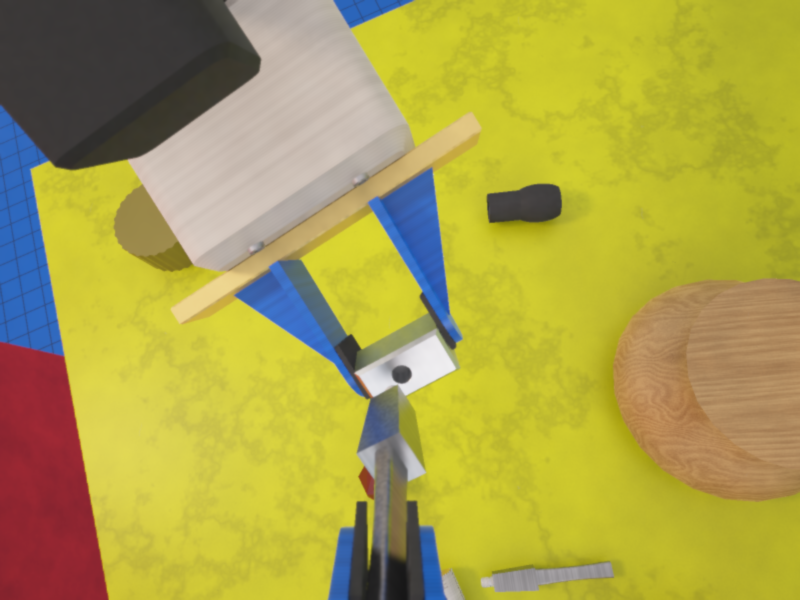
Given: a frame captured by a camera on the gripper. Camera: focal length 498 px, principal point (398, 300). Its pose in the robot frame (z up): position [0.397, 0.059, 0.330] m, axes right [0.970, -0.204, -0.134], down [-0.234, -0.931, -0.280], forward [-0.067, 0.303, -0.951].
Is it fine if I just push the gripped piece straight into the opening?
Not yet. Shift the gripped piece 2.5 mm right and 1.9 mm toward the camera. Then push it straight in.

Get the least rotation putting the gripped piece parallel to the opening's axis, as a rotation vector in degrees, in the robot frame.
[0, 1, 1]

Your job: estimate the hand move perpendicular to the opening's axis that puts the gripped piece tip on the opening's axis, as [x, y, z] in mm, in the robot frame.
[2.9, 1.1, 0.8]
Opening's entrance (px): (401, 374)
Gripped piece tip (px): (393, 391)
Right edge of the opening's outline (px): (412, 374)
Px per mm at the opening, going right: 3.6
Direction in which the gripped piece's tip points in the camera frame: [0.00, -0.31, 0.95]
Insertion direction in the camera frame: [-0.02, -0.30, 0.95]
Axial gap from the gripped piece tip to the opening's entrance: 6.1 mm
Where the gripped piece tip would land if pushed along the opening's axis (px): (393, 381)
